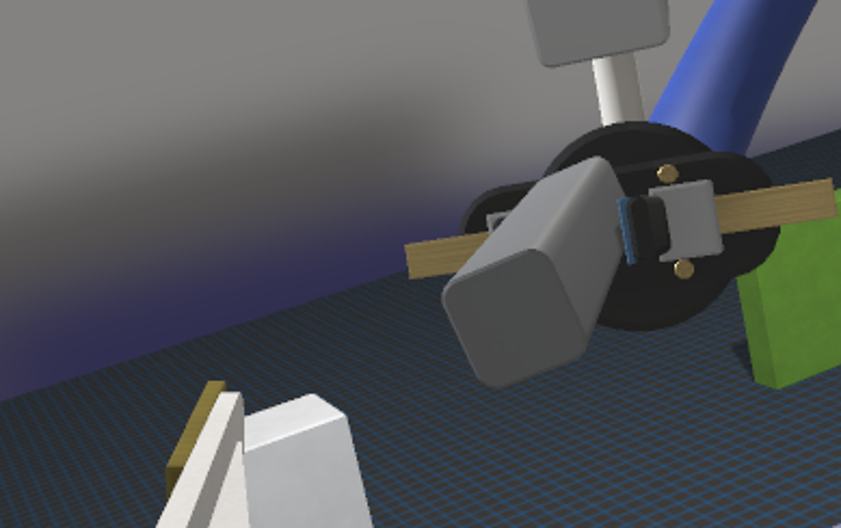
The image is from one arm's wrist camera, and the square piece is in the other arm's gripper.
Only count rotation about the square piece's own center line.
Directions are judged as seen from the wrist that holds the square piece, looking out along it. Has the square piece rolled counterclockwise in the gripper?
no
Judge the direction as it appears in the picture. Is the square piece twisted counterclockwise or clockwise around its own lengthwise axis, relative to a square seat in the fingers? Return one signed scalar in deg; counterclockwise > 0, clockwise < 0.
+14
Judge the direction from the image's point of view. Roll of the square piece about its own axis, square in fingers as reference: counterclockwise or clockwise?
counterclockwise
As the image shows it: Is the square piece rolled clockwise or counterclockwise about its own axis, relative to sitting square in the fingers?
counterclockwise
